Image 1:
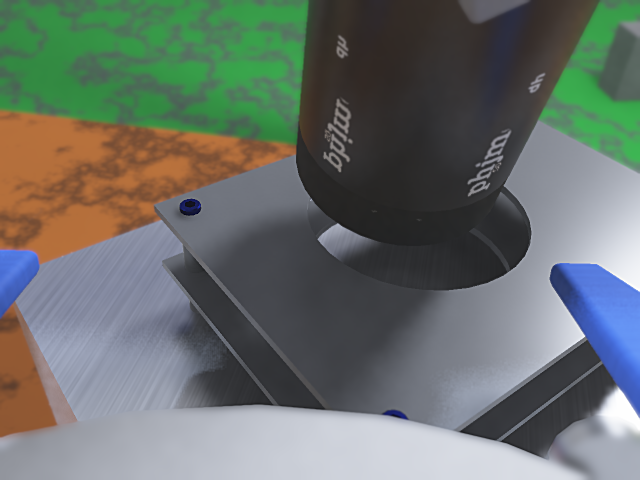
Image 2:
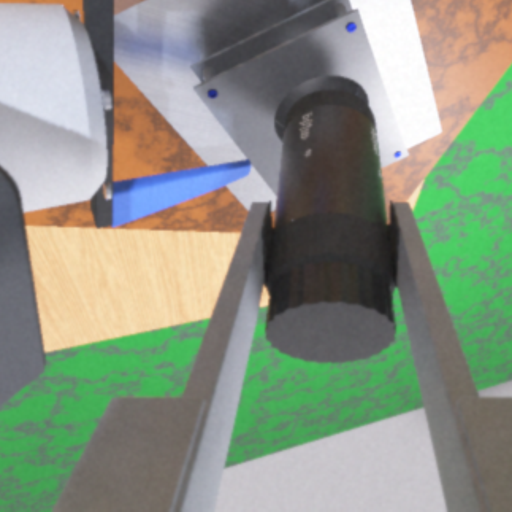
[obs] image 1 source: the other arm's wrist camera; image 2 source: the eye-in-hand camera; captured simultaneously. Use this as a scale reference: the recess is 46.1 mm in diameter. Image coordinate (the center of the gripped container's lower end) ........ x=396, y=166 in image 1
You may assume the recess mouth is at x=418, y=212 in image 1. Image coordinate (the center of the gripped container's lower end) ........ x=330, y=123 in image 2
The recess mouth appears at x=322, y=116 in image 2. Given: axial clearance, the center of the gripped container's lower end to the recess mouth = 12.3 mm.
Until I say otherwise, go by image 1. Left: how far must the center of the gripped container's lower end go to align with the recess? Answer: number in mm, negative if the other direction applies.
-6

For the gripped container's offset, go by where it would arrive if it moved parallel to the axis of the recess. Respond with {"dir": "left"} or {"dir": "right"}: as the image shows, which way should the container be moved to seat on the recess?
{"dir": "right"}

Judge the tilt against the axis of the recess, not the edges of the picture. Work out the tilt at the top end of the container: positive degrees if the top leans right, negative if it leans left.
+6°

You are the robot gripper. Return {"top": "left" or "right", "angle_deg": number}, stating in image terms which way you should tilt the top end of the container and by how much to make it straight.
{"top": "left", "angle_deg": 6}

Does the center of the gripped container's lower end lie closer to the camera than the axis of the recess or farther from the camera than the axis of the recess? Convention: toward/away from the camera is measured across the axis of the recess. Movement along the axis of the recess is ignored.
Closer

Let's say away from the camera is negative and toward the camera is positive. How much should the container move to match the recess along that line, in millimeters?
-3 mm

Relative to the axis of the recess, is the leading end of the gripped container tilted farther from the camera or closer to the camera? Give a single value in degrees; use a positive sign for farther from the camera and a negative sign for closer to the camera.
16

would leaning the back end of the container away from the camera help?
yes
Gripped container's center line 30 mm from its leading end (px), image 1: x=433, y=40
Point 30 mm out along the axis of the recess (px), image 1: x=442, y=78
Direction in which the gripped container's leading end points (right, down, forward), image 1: [-0.09, 0.56, 0.83]
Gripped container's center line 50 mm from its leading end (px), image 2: x=330, y=214
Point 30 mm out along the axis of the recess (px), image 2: x=342, y=162
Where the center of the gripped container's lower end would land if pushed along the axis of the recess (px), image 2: x=323, y=106
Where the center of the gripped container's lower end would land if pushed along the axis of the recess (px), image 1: x=389, y=216

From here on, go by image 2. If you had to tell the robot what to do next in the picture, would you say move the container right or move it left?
I'd say move it left.

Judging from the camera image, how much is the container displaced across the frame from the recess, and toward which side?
2 mm toward the right
